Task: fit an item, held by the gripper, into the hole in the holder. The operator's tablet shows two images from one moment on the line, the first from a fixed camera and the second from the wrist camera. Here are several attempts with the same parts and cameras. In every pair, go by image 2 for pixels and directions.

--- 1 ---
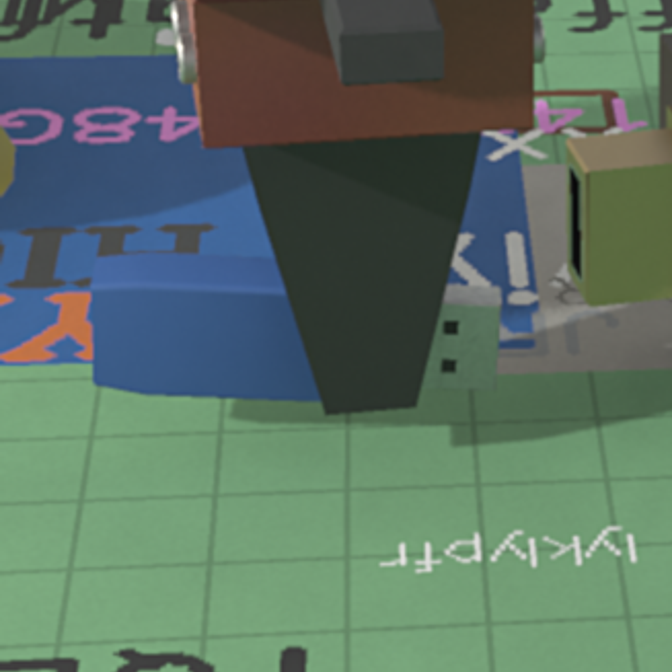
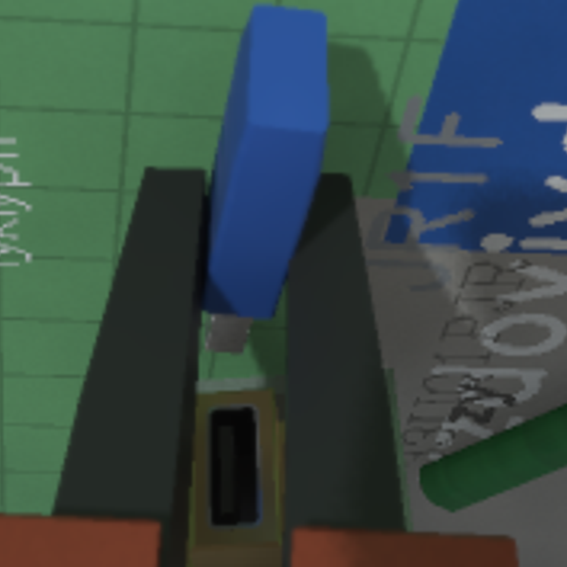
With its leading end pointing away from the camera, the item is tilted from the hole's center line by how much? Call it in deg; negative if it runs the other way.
5.9
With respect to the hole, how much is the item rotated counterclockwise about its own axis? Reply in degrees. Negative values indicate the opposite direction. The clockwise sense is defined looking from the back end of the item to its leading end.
-4.0
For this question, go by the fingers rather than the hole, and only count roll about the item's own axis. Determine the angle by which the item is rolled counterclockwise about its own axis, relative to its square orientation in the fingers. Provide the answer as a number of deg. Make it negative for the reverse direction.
-0.1
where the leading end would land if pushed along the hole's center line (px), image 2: (232, 344)
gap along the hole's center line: 0.0096 m

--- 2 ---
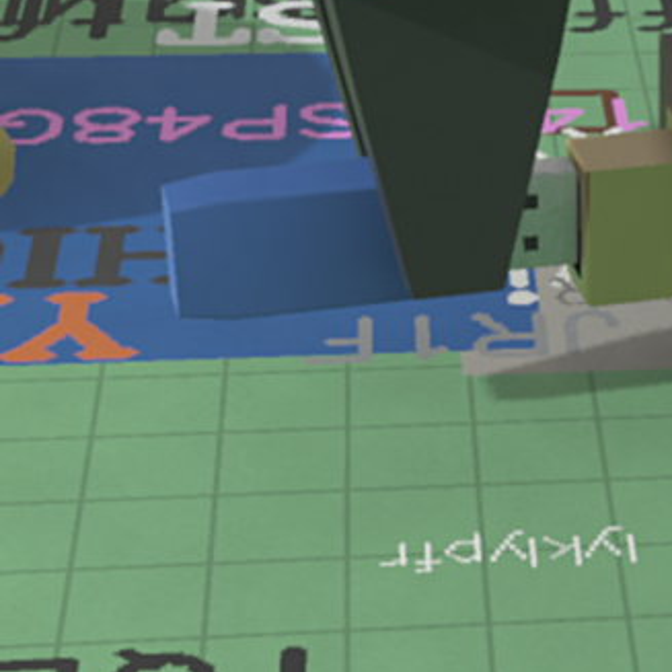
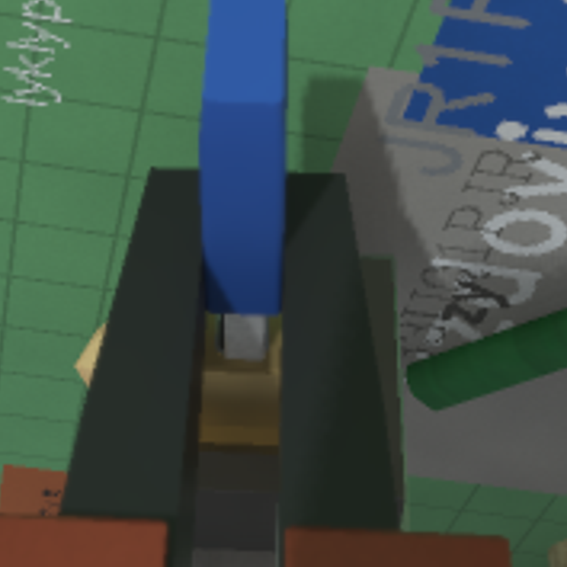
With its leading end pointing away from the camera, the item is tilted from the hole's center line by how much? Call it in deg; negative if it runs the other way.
0.0
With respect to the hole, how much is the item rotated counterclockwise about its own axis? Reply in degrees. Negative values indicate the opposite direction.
0.0
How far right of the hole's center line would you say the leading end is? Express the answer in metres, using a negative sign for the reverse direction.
0.0003
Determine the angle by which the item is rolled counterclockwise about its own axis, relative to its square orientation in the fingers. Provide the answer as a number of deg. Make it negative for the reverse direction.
0.0
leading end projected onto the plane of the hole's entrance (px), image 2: (246, 311)
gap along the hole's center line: 0.0002 m
